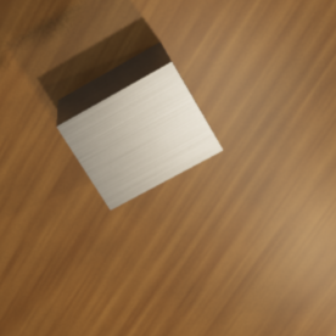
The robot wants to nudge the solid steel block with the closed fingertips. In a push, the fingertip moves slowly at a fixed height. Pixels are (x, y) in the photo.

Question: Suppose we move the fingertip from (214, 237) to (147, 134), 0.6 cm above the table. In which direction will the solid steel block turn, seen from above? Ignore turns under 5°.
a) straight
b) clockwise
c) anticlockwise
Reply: a
